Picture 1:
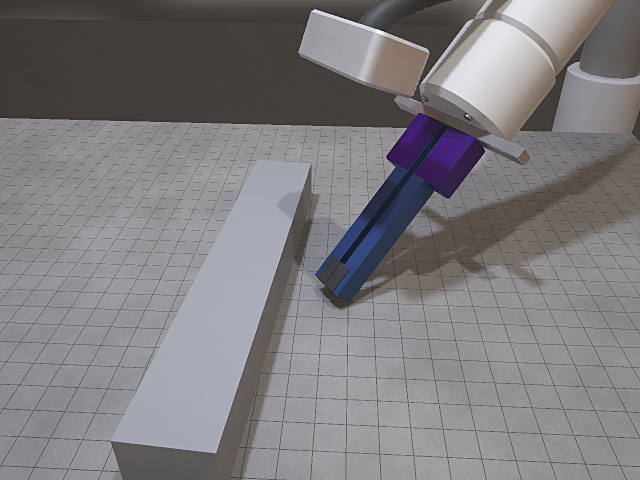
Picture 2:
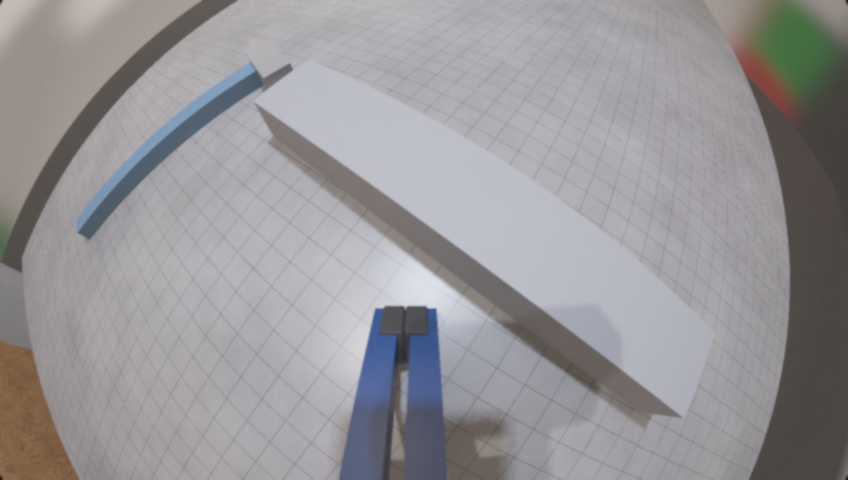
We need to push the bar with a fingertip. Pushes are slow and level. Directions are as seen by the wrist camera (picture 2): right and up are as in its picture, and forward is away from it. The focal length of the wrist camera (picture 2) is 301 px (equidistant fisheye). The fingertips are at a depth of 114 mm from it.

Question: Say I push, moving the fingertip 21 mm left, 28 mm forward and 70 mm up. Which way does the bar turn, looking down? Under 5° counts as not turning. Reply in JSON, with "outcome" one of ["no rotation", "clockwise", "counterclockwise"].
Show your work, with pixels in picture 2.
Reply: The push goes from (406, 321) to (366, 160).
In picture 2, it goes mostly up.
The center of mass is at (468, 213). Projected to the push's height, it's at (466, 221).
The push's line passes left of the center of mass.
Pushing up, left of the center of mass, turns it clockwise.
Answer: {"outcome": "clockwise"}
